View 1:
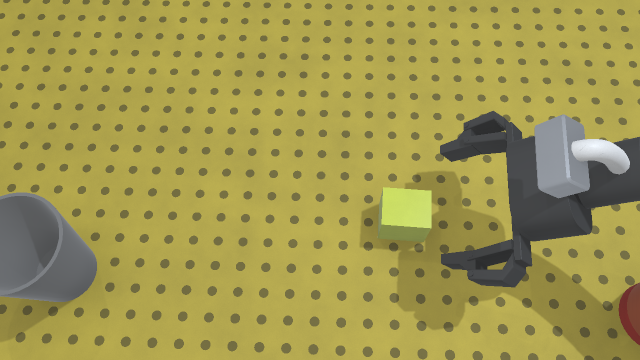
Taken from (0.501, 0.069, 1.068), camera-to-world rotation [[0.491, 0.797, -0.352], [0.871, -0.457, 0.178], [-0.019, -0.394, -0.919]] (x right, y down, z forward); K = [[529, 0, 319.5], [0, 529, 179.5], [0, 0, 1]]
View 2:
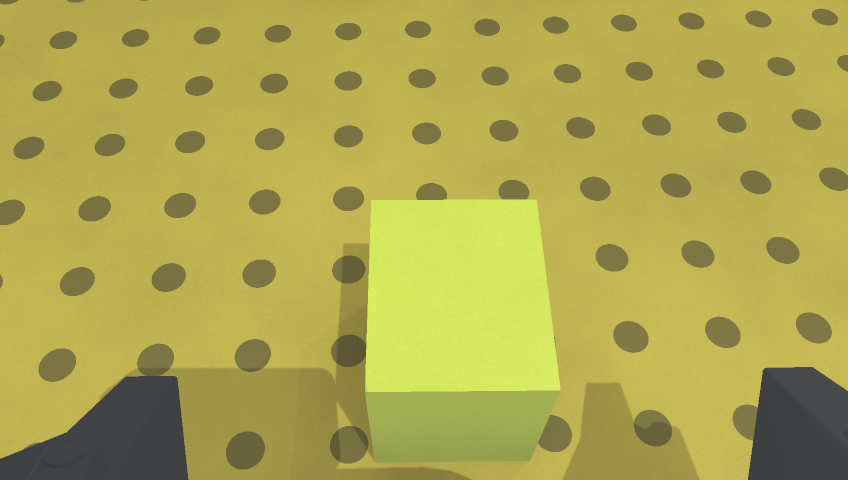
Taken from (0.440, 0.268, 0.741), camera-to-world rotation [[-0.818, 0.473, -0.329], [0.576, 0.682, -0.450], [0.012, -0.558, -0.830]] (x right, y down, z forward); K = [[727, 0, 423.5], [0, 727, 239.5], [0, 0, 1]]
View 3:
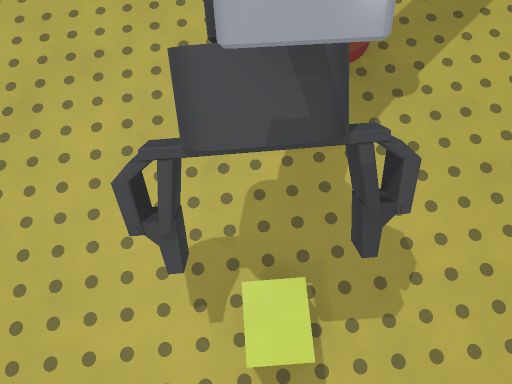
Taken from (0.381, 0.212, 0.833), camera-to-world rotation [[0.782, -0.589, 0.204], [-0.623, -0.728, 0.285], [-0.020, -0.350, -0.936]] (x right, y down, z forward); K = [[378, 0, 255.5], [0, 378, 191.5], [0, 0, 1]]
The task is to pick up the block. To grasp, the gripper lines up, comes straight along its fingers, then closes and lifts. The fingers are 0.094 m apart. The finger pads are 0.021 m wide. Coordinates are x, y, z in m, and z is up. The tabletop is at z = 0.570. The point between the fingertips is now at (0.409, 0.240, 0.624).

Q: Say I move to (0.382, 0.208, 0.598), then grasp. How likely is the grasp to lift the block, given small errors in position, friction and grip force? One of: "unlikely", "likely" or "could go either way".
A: likely

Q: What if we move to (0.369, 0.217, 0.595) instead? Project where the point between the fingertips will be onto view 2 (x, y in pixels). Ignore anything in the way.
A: (541, 296)
